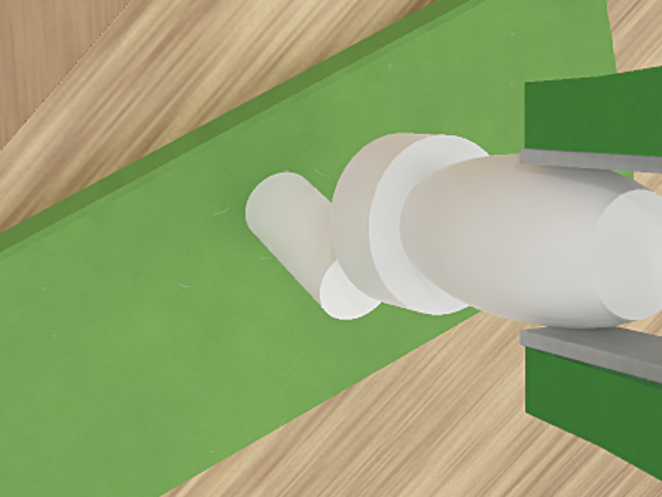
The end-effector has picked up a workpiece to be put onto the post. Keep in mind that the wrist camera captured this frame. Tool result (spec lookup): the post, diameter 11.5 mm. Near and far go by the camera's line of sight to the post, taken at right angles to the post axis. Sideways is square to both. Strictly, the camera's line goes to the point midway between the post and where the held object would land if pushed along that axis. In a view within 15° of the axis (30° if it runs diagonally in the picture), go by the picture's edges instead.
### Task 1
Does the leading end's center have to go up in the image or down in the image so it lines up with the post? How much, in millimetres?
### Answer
10 mm down
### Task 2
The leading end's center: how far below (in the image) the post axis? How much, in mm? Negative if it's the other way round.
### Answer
-10
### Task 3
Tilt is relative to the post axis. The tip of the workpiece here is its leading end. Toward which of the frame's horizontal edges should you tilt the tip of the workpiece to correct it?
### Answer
Toward the top edge
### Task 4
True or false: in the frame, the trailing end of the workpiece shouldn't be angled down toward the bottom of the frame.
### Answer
False
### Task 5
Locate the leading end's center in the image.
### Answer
(400, 218)
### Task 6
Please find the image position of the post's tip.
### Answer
(357, 283)
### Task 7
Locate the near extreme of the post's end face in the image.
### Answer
(333, 262)
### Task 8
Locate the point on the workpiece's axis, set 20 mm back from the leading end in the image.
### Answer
(512, 235)
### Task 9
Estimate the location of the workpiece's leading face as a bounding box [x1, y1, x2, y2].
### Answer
[328, 133, 467, 303]
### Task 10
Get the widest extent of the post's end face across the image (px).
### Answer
84
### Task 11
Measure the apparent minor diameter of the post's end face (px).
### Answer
61
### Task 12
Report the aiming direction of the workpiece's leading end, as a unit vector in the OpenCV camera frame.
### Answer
[-0.39, -0.01, 0.92]
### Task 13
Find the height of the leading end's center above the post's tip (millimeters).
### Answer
4
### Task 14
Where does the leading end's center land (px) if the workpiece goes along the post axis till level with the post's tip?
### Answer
(382, 203)
